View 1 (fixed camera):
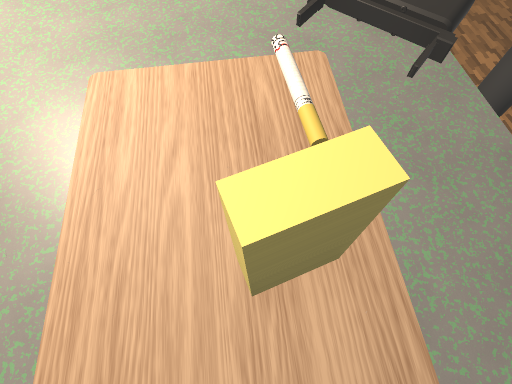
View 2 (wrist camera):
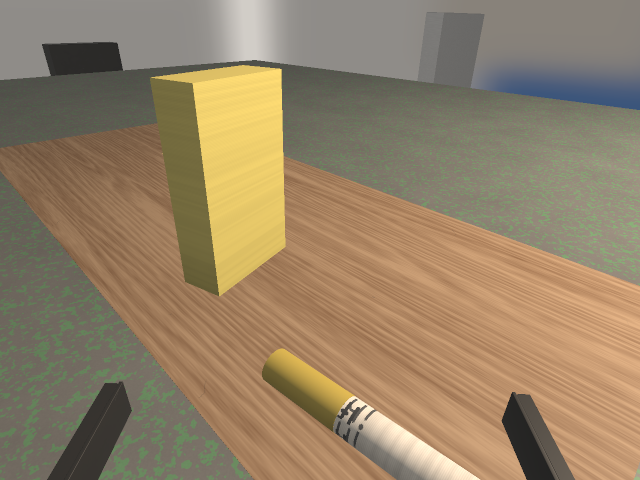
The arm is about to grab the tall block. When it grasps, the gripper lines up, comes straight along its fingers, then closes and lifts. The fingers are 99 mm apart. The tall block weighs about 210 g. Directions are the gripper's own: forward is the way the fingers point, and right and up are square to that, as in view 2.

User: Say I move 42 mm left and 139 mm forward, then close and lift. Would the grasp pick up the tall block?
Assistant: Yes

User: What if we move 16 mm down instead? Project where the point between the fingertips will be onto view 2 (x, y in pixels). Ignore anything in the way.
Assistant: (315, 439)

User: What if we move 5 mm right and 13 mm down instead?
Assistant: (332, 433)
